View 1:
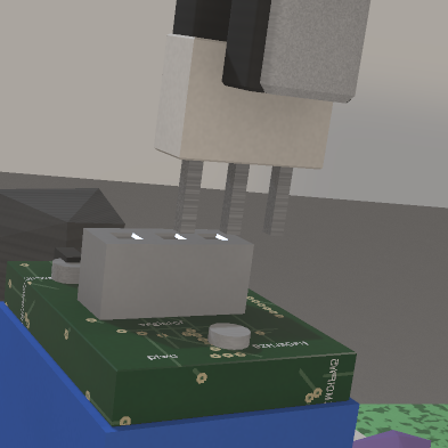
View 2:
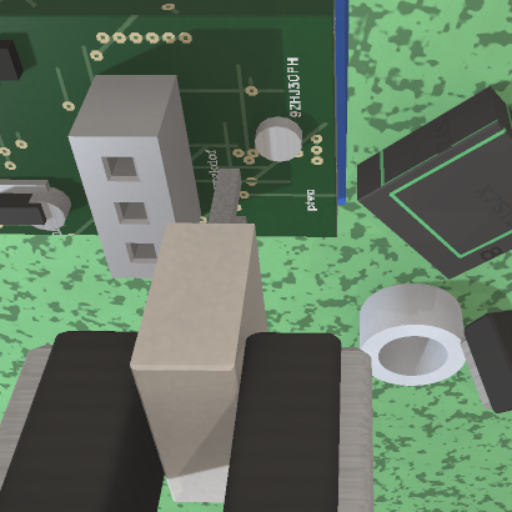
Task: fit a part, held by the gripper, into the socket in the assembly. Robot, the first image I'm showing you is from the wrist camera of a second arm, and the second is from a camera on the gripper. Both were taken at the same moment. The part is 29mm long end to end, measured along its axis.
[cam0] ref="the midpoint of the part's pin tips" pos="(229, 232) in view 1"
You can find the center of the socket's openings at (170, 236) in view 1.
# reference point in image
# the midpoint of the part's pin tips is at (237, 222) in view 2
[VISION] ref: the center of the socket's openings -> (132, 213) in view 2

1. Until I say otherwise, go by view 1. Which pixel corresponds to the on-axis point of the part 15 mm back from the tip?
(242, 137)

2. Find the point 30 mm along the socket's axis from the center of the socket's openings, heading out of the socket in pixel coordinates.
(190, 56)

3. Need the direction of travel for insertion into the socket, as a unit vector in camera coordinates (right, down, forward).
[-0.13, 0.96, 0.23]

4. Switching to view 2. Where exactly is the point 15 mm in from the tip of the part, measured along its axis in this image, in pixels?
(220, 323)

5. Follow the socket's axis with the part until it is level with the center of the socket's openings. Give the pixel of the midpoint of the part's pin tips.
(241, 198)

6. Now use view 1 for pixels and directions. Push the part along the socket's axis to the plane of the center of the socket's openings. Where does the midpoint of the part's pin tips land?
(226, 259)

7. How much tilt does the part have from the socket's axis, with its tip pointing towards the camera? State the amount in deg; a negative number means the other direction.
0

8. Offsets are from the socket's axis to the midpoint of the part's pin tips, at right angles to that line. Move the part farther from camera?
Yes

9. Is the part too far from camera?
No

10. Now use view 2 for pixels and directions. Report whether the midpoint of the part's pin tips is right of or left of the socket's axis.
Right

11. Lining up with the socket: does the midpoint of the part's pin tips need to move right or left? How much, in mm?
13.1 mm left

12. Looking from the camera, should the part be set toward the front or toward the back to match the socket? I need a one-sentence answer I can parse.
It should be set toward the back.

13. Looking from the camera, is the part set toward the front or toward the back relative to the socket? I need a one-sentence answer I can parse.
It is set toward the front.
